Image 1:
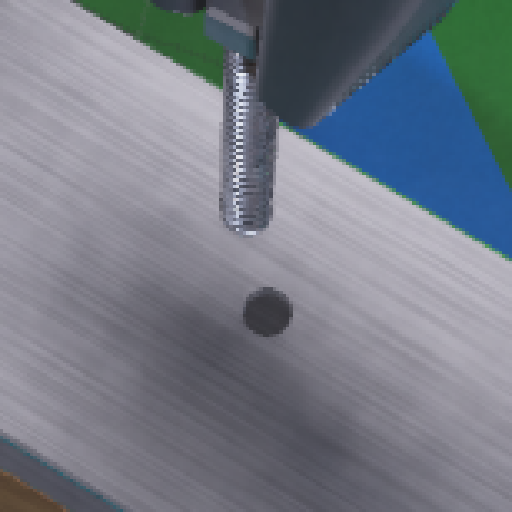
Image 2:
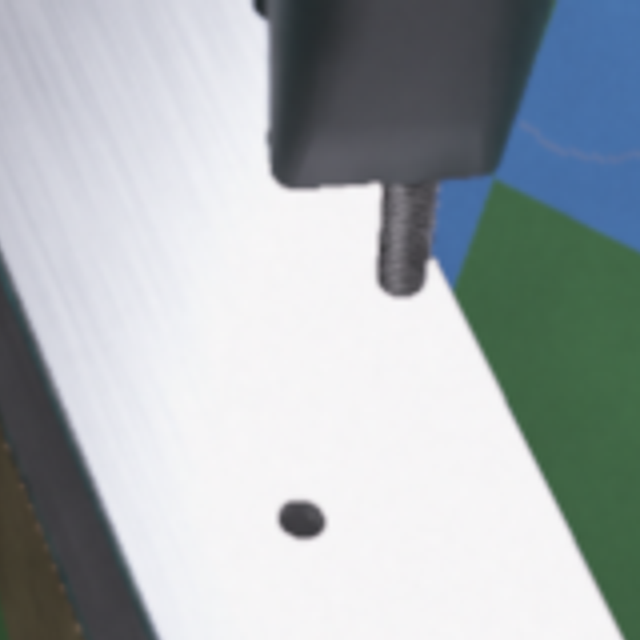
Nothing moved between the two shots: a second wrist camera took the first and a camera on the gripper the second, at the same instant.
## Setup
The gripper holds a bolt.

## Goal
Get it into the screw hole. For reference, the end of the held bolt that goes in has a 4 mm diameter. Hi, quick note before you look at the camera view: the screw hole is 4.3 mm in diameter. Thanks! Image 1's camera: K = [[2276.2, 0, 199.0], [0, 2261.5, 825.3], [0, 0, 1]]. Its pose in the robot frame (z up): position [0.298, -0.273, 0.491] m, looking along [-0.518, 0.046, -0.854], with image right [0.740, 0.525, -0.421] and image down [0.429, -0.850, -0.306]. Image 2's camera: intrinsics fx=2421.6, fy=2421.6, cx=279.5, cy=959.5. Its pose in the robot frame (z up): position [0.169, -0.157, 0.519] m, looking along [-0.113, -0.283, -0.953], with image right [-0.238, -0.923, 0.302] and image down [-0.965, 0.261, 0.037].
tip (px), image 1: (246, 214)
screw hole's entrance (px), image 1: (267, 311)
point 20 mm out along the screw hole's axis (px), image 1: (270, 237)
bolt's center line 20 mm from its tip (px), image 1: (253, 49)
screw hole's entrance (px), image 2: (301, 519)
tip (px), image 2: (401, 277)
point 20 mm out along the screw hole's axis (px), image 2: (345, 357)
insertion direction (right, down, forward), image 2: [-0.15, 0.43, 0.89]
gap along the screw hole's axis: 29.2 mm
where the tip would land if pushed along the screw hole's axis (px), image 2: (329, 523)
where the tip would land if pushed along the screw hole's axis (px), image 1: (245, 326)

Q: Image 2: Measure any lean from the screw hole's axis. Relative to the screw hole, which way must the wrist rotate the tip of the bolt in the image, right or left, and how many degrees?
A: Left, 6 degrees

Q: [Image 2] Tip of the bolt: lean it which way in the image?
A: Left

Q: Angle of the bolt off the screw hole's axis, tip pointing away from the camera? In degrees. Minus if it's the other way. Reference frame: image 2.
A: 11

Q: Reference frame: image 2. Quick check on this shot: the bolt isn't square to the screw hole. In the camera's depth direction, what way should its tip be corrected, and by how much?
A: Toward the camera, 11°

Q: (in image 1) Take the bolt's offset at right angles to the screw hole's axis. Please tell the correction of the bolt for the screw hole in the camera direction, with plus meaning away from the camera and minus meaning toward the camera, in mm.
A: +1.3 mm

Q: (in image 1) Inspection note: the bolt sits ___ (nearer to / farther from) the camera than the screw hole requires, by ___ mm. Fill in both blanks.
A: Nearer to, 1.3 mm
